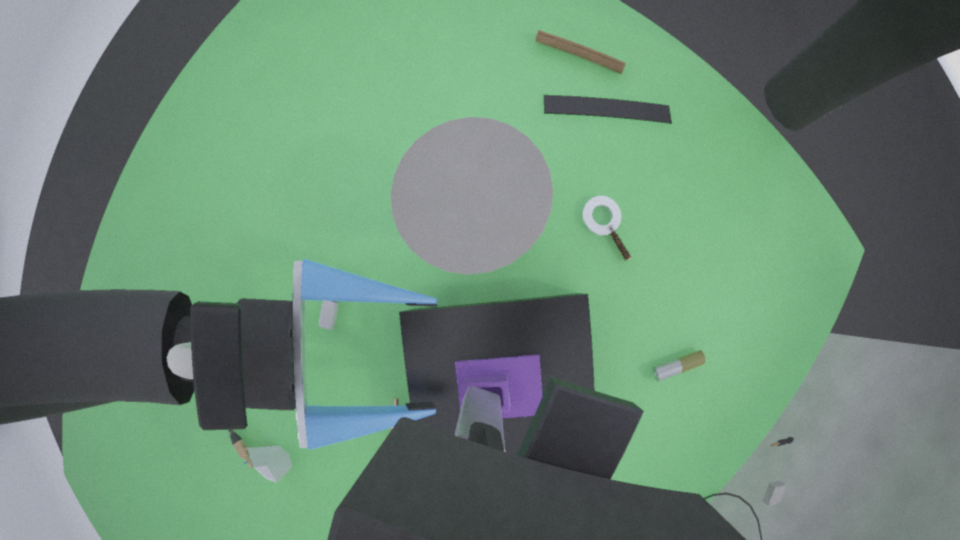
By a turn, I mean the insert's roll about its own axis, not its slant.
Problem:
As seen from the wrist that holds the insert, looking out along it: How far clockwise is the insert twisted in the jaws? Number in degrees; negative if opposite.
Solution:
0.0
